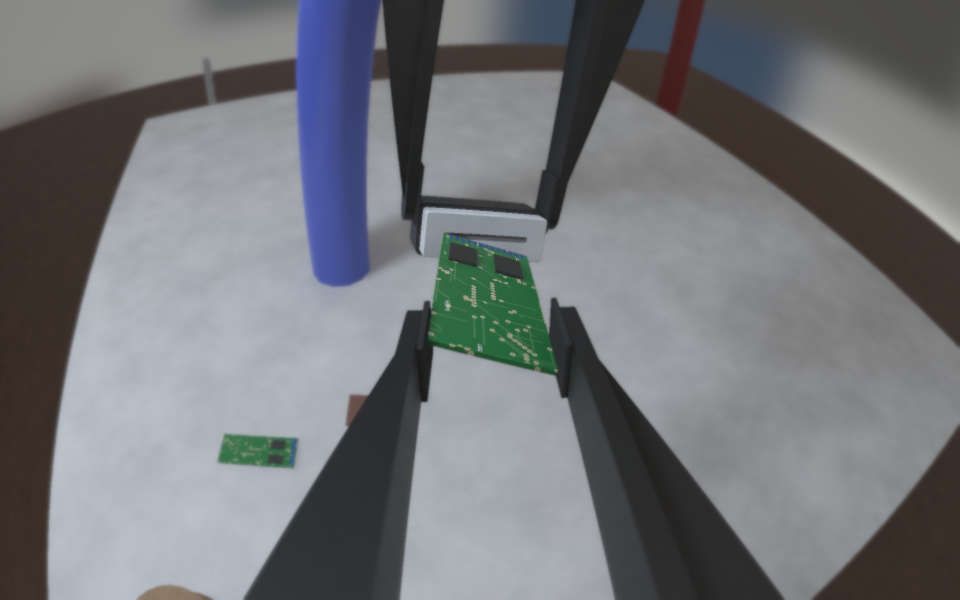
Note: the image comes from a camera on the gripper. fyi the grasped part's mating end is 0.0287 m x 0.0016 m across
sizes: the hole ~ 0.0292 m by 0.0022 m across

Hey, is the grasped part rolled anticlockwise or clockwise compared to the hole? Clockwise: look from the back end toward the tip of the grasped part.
clockwise
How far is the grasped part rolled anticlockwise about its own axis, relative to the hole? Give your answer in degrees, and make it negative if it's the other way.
-9
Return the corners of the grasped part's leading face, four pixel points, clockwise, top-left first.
(443, 232), (526, 255), (525, 260), (442, 236)
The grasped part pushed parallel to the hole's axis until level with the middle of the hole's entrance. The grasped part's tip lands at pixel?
(480, 241)
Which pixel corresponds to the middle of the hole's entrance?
(486, 237)
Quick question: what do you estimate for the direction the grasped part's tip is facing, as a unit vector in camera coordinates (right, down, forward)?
[-0.02, -0.44, 0.90]
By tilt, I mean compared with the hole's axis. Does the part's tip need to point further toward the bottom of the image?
Yes
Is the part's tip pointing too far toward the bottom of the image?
No
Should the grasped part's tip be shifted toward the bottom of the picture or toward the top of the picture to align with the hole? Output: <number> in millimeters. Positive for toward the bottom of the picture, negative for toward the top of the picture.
-1.4
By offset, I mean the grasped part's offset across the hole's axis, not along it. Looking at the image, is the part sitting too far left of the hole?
Yes
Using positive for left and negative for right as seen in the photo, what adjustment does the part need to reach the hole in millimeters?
-2.1 mm
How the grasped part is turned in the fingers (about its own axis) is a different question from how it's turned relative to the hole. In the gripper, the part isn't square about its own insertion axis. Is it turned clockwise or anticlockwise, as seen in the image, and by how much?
clockwise, 18°
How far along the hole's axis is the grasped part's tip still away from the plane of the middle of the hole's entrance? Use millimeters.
5.7 mm
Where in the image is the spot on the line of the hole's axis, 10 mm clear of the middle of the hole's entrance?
(494, 245)
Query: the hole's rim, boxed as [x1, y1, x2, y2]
[444, 232, 527, 243]
